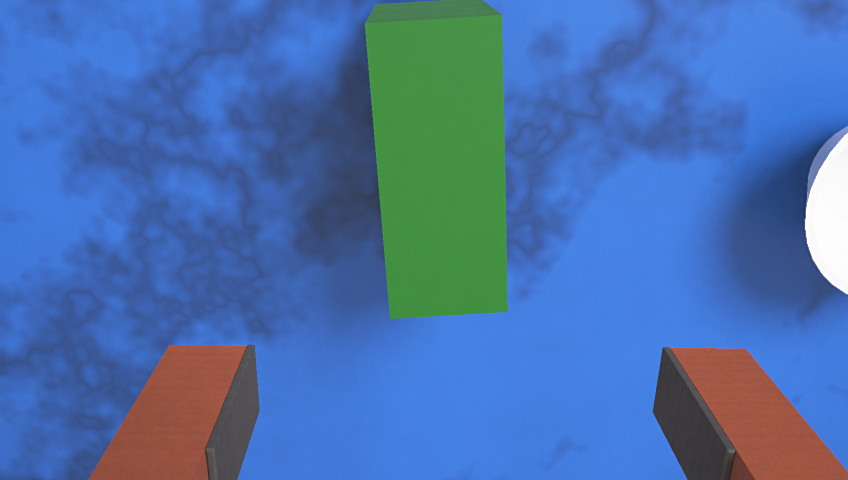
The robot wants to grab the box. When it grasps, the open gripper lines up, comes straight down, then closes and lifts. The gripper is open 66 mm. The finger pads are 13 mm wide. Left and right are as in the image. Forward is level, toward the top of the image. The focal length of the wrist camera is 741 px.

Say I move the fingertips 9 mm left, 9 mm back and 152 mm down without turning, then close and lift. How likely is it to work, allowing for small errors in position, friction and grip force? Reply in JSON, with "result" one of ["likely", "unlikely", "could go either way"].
{"result": "could go either way"}

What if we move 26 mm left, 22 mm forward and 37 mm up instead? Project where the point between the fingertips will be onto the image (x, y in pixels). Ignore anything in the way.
(245, 393)

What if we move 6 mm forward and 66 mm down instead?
(442, 211)
